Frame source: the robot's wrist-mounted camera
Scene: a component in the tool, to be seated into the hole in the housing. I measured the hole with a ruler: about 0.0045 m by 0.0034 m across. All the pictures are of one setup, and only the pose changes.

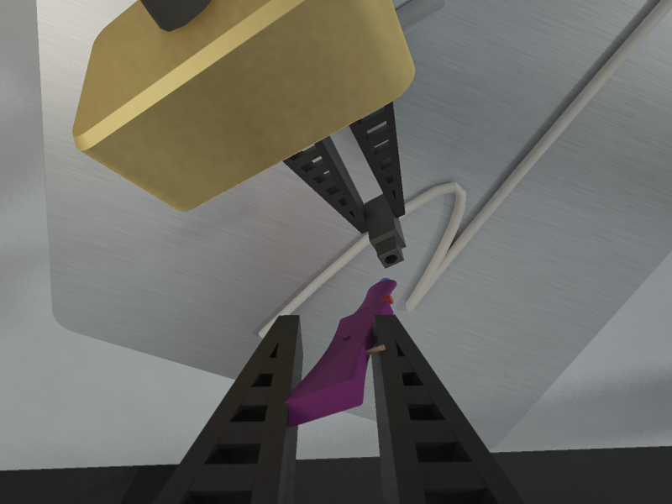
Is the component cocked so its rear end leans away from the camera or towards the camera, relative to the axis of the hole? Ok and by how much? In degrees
Towards, 28°
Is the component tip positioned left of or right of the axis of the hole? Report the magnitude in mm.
Left, 3 mm
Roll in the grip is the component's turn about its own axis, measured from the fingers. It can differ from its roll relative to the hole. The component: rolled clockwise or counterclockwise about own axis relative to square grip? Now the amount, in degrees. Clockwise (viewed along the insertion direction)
Counterclockwise, 27°
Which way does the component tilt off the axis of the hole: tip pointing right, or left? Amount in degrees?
Right, 9°
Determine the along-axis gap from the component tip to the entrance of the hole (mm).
12 mm

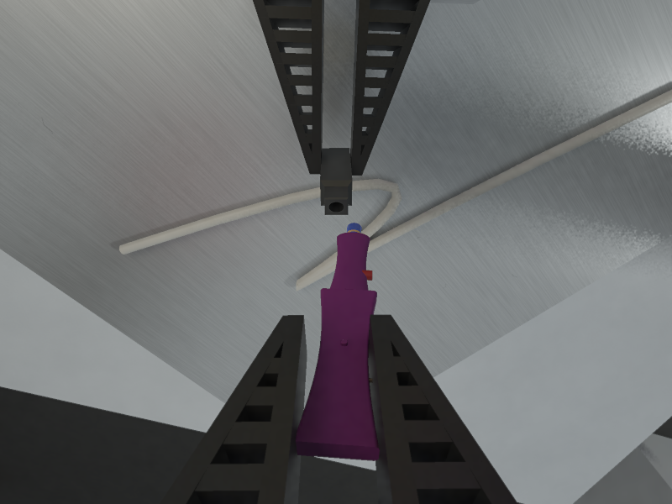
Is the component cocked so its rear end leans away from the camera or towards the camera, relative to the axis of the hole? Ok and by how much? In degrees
Towards, 3°
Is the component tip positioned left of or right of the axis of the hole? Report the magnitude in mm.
Right, 5 mm
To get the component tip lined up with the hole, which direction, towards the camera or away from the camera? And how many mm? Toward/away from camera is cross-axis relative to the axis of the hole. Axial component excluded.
Towards, 4 mm
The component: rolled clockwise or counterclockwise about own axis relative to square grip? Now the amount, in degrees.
0°
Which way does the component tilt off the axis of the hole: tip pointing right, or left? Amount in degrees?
Right, 5°
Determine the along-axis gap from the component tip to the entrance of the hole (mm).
5 mm

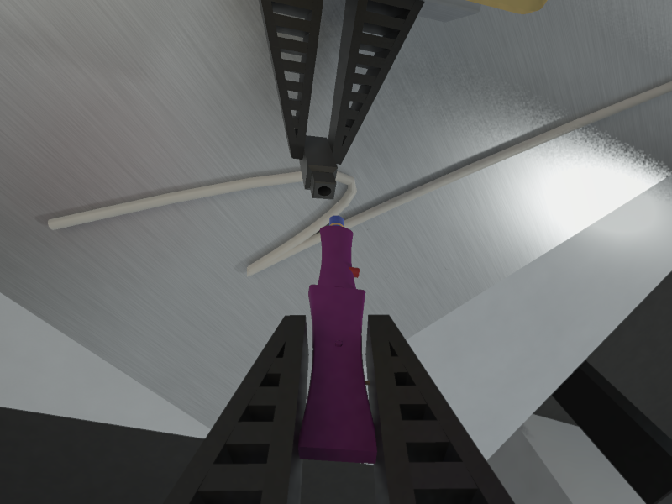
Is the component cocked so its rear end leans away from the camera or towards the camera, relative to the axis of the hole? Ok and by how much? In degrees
Towards, 3°
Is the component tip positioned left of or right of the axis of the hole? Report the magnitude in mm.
Right, 1 mm
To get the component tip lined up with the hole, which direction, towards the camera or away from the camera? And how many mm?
Towards, 2 mm
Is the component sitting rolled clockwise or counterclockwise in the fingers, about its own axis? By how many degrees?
Clockwise, 9°
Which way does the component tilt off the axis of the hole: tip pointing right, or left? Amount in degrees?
Right, 8°
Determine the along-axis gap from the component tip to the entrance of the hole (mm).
15 mm

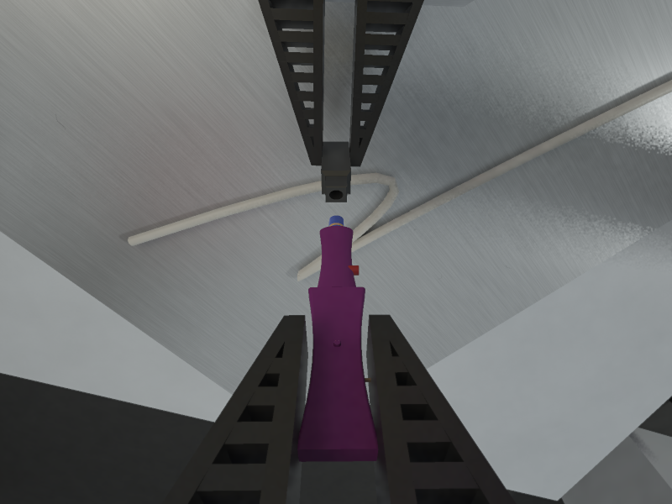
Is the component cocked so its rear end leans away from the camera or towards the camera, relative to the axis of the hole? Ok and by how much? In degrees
0°
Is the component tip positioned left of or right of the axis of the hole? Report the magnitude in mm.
0 mm
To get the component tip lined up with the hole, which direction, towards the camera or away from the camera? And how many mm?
0 mm
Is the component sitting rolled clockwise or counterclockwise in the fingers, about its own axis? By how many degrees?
0°
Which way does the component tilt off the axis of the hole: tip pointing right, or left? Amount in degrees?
0°
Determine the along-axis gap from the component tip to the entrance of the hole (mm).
15 mm

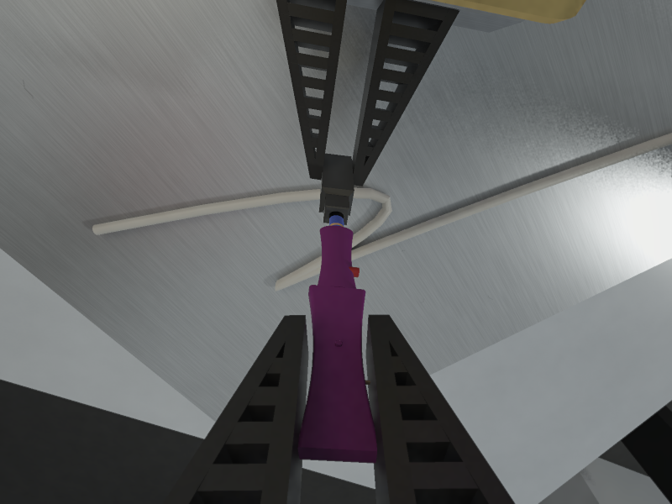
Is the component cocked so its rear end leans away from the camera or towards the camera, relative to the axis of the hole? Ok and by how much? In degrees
0°
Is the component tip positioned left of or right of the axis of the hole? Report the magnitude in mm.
0 mm
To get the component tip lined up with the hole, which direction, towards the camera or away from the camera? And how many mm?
0 mm
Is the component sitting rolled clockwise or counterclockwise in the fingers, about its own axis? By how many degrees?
Clockwise, 8°
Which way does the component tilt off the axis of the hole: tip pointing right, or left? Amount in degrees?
0°
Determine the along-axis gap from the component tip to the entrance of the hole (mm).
2 mm

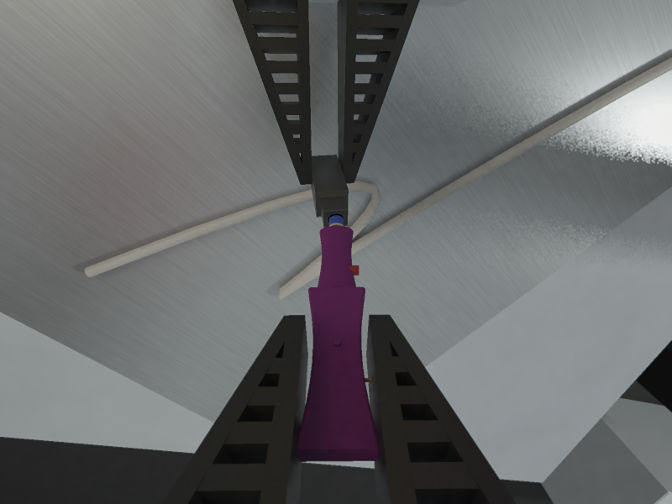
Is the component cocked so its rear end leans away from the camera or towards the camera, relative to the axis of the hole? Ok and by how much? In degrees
Towards, 2°
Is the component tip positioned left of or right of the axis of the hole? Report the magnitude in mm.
0 mm
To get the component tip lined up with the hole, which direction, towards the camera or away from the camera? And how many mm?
0 mm
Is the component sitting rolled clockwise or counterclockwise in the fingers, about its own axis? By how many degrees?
0°
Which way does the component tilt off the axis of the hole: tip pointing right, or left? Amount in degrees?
Right, 7°
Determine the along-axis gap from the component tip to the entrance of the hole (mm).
0 mm

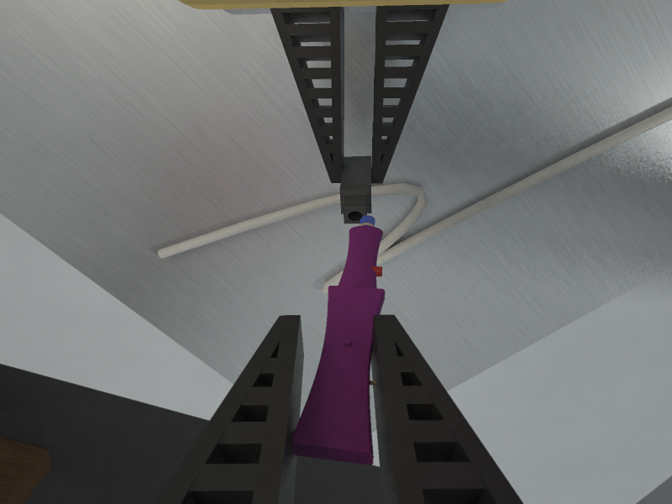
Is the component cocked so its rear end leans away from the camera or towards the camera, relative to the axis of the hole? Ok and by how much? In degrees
0°
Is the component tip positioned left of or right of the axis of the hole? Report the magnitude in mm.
Right, 4 mm
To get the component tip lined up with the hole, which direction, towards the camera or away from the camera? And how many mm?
Away, 3 mm
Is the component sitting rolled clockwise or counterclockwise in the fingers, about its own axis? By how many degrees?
Counterclockwise, 2°
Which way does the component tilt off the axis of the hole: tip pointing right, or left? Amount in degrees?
Right, 5°
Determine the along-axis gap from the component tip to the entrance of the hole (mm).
6 mm

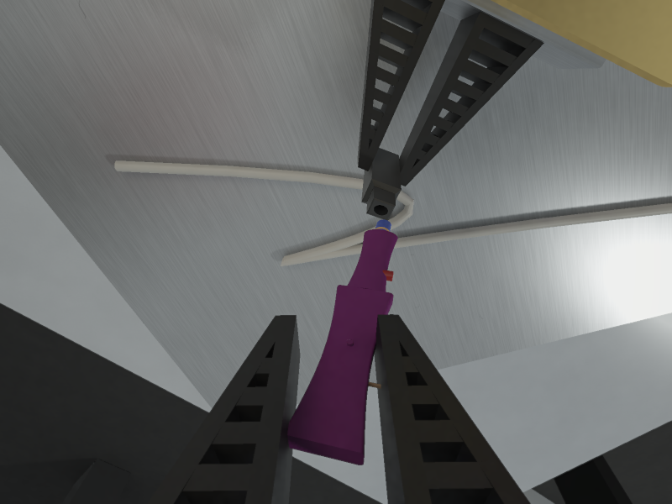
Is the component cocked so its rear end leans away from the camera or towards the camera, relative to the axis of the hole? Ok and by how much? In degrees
Towards, 3°
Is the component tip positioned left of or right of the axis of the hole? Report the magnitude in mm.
Right, 1 mm
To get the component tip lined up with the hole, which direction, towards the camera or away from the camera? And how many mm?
0 mm
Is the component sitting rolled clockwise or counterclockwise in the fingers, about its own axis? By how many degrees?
0°
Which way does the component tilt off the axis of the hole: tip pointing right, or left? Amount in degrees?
Right, 8°
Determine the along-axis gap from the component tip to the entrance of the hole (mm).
7 mm
